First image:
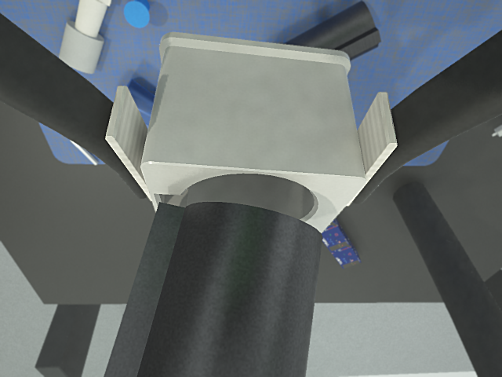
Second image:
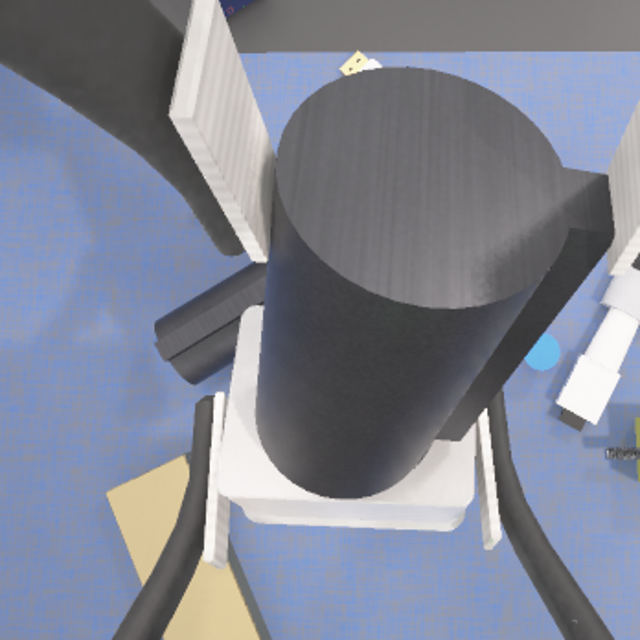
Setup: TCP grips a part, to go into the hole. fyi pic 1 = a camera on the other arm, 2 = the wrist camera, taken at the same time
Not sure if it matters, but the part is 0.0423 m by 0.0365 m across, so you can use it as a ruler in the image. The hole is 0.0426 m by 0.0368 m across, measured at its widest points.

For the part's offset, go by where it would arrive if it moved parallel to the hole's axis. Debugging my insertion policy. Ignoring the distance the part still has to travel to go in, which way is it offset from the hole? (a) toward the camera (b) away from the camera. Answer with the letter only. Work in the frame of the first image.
a
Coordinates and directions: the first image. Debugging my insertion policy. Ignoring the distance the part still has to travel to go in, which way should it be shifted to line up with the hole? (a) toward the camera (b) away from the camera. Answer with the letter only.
b
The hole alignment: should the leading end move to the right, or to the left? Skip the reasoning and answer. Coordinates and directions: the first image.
left
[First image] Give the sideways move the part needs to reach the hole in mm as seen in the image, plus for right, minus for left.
-1 mm
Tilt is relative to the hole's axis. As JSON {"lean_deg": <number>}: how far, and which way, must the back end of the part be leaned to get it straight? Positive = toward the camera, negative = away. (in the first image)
{"lean_deg": 8}
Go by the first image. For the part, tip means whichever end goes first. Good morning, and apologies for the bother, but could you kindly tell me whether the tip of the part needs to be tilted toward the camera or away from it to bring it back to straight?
Away
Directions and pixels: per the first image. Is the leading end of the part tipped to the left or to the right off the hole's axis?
right
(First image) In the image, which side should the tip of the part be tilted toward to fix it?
Left
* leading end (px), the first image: (252, 227)
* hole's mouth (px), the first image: (248, 209)
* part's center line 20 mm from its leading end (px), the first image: (236, 306)
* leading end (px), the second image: (346, 408)
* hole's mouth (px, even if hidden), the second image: (352, 400)
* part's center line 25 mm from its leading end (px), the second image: (364, 357)
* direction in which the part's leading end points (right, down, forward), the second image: [-0.22, 0.54, 0.81]
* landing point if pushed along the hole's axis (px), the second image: (347, 415)
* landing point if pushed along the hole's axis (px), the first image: (252, 204)
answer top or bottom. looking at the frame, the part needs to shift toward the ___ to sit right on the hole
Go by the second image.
top
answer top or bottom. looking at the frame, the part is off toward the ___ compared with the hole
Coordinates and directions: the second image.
bottom
